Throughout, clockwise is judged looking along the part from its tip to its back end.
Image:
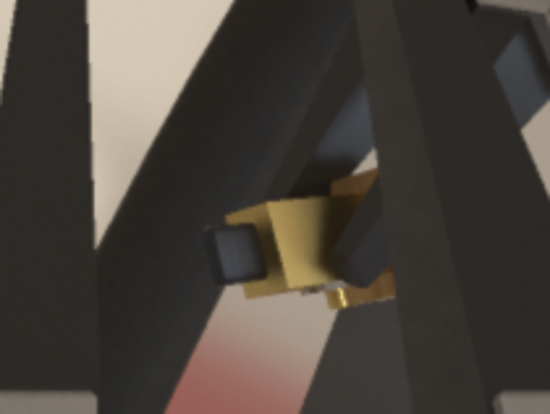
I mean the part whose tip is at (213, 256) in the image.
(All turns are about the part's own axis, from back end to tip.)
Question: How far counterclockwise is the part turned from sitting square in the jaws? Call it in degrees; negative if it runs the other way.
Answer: 28.4
